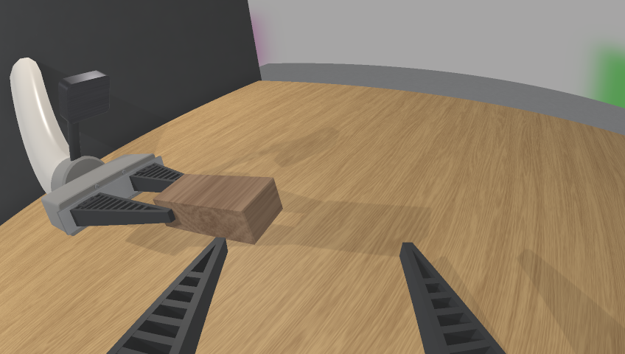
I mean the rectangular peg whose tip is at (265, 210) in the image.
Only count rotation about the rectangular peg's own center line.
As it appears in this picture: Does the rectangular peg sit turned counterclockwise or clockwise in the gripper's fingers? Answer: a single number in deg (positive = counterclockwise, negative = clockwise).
+7
